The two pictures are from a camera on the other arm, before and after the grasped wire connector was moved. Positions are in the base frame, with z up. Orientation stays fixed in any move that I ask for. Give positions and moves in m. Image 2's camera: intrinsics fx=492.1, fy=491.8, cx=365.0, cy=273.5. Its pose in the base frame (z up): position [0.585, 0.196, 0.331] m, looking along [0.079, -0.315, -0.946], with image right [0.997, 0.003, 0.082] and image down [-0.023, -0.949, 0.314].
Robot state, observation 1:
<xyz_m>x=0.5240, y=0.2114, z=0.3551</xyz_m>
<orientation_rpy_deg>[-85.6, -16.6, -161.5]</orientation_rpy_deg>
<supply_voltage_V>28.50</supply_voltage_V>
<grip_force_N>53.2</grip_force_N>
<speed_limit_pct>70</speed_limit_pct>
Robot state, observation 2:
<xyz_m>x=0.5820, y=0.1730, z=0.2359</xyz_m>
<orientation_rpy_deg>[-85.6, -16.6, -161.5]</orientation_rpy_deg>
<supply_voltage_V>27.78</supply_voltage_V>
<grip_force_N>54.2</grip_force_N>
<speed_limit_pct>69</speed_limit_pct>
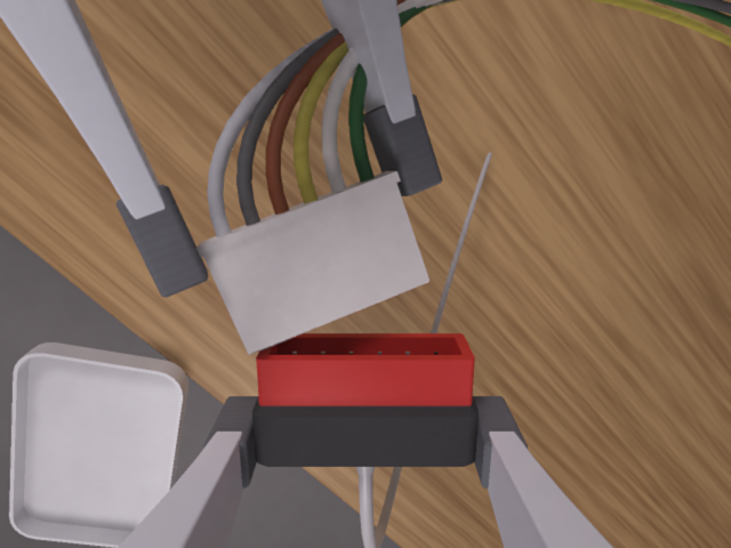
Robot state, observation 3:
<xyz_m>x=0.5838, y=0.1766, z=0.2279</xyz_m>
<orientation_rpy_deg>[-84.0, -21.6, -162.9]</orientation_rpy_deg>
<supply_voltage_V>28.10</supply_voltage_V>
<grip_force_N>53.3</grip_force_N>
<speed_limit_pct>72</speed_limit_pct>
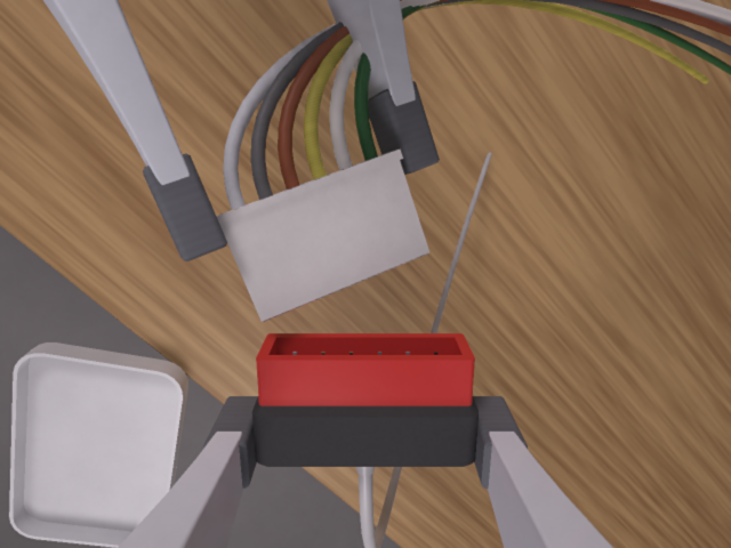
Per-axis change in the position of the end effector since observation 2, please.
x=0.0018, y=0.0036, z=-0.0080
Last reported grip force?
53.3 N
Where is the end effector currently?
x=0.5838, y=0.1766, z=0.2279
